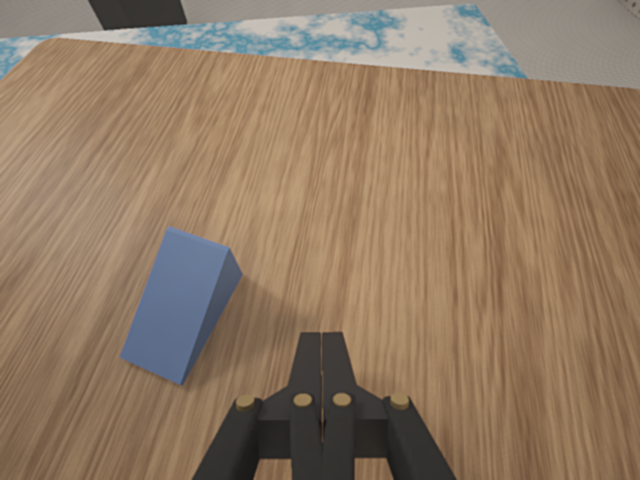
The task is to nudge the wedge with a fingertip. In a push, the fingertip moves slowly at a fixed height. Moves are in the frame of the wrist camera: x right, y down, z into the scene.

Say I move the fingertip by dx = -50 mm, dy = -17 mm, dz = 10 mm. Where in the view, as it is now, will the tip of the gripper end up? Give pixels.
[202, 297]

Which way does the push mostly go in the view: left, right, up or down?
left

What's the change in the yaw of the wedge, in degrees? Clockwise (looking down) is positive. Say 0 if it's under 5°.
0

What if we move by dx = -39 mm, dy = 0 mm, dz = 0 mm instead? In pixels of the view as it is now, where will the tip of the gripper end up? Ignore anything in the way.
[221, 345]
